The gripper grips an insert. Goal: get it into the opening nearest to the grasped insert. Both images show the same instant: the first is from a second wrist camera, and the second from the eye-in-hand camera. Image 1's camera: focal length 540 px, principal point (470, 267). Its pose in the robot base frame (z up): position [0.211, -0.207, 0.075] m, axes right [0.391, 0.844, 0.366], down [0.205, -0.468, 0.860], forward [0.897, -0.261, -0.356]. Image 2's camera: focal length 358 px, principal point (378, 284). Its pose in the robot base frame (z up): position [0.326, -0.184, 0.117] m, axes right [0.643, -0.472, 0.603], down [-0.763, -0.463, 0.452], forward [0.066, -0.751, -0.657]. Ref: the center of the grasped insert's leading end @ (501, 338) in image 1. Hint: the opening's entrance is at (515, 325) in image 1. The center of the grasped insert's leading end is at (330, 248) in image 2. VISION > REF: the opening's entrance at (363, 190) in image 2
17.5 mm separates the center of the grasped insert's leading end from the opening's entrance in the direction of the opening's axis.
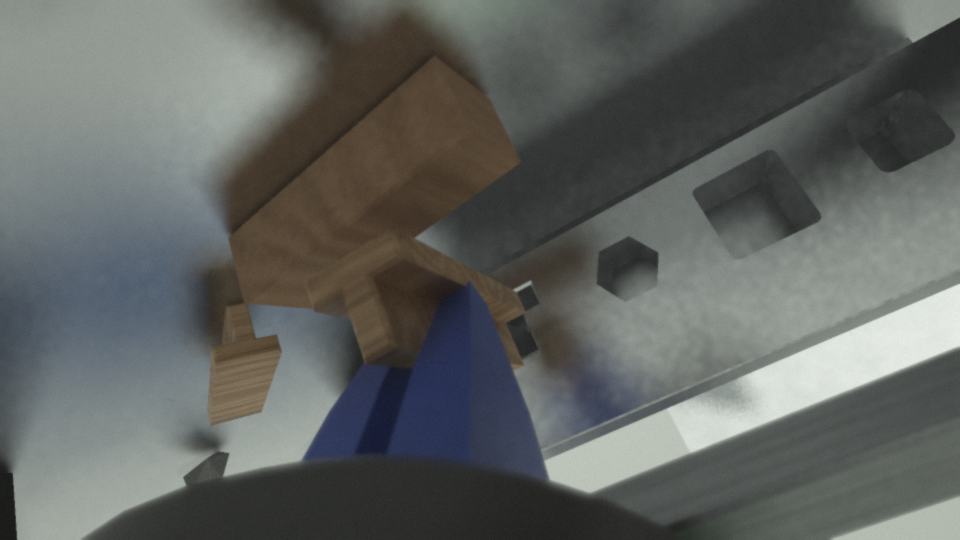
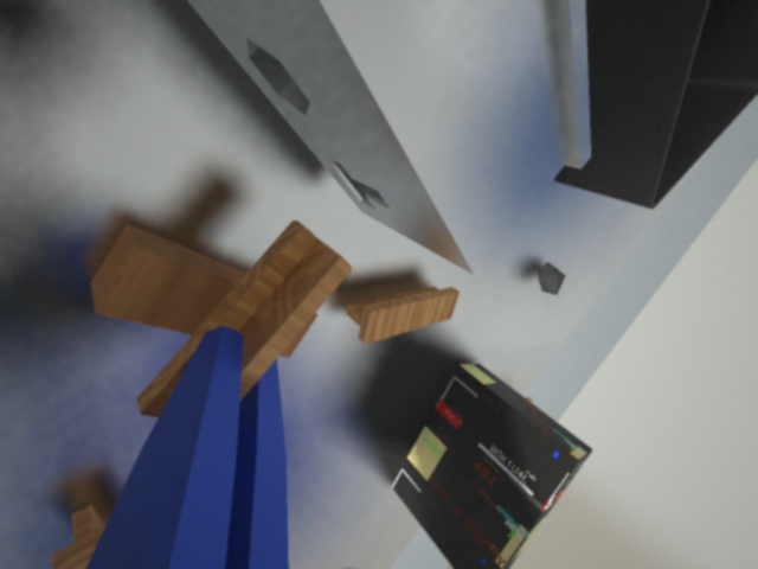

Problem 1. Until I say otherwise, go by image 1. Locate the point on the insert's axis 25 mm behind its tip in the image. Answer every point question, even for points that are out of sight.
(457, 327)
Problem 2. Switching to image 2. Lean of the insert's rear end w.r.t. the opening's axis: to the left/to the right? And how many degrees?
0°
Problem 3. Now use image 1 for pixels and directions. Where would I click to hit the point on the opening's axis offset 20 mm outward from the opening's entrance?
(488, 316)
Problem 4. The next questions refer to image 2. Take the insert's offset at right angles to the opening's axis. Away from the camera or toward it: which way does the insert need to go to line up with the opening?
away
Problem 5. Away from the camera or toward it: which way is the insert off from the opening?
toward
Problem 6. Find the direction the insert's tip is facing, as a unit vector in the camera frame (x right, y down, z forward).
[0.64, -0.76, 0.07]
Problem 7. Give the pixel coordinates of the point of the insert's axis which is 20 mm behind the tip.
(277, 310)
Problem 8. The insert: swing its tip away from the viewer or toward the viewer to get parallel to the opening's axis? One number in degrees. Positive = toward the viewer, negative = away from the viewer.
0
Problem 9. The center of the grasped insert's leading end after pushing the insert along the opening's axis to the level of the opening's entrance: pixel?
(375, 195)
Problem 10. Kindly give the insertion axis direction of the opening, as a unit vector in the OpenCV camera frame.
[0.64, -0.76, 0.07]
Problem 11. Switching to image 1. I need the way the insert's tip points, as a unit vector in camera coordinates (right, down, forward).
[0.39, 0.21, 0.90]
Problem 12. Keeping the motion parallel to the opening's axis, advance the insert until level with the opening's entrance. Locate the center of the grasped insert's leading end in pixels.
(523, 344)
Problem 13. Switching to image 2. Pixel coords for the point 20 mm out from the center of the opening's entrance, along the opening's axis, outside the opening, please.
(313, 247)
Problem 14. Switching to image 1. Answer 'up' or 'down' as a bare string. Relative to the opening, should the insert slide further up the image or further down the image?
up
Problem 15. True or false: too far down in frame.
True
